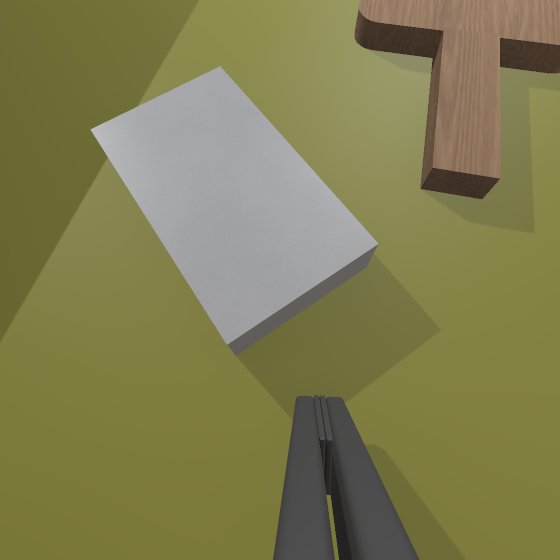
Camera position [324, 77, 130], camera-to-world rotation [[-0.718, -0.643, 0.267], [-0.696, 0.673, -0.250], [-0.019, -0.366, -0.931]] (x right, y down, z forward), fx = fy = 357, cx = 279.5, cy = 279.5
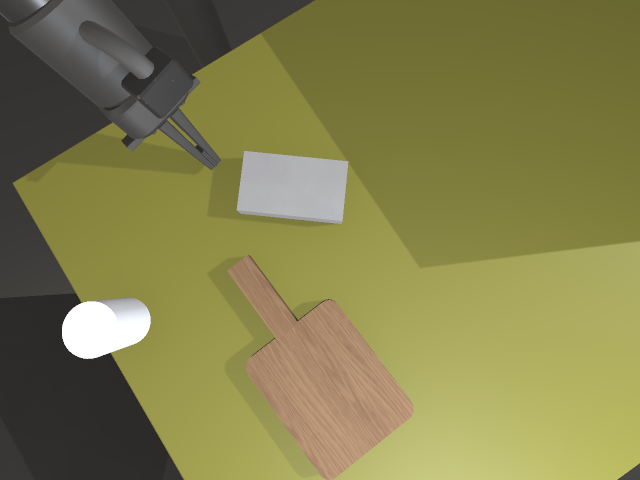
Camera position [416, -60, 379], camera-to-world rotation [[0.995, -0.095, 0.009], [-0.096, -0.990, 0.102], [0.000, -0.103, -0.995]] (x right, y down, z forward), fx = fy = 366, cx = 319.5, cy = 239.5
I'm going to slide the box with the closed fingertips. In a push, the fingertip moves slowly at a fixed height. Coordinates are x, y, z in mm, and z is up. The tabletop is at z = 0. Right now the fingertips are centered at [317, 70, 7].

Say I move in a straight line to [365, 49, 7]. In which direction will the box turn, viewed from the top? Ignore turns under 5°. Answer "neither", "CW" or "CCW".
neither

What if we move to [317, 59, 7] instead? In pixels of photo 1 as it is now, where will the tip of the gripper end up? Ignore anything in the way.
[341, 392]
